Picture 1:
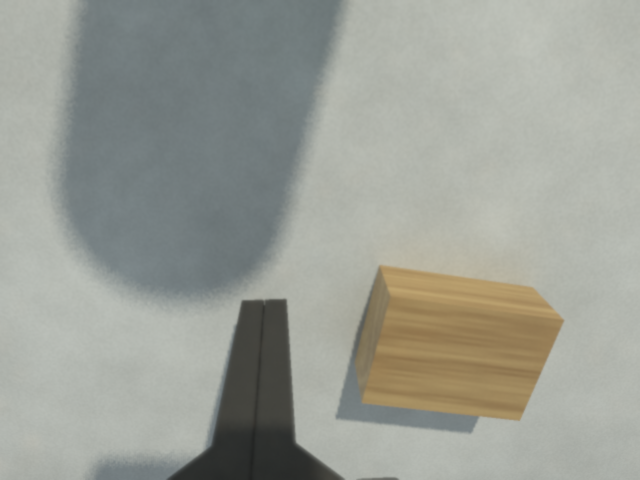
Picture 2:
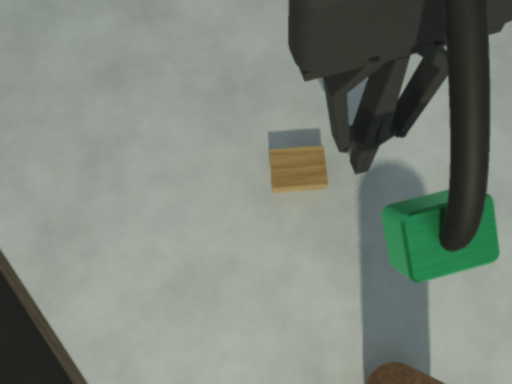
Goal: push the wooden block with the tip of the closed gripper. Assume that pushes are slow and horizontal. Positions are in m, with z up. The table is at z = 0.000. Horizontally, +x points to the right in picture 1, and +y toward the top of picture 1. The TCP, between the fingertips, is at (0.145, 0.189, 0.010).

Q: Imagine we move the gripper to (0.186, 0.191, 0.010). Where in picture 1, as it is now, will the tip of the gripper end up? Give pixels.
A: (434, 306)

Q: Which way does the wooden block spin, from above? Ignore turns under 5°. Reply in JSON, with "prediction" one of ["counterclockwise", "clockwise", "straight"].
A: {"prediction": "clockwise"}
